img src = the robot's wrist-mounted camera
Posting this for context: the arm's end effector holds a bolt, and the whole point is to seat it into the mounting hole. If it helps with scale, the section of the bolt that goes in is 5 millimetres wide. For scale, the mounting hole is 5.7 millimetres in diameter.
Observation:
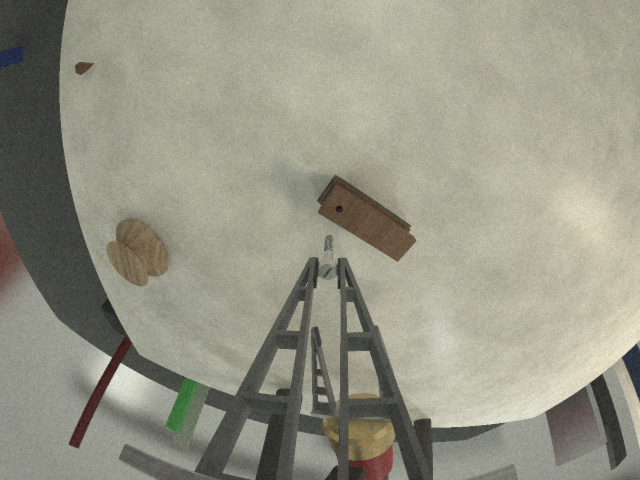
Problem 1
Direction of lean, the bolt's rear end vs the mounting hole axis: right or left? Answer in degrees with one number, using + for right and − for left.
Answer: 0
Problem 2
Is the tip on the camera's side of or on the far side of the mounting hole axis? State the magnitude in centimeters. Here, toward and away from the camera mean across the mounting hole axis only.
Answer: 0.2 cm to the camera's side
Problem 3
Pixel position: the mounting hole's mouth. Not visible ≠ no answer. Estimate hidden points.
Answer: (339, 209)
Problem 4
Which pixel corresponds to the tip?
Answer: (329, 238)
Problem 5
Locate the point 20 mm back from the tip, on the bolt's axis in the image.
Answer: (328, 257)
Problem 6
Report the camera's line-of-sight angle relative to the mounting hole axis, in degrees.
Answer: 22
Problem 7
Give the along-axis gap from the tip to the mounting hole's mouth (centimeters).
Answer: 5.1
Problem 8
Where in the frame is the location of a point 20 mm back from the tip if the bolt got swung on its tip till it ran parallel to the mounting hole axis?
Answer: (328, 257)
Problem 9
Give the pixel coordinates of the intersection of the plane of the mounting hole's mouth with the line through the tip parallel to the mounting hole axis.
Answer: (331, 206)
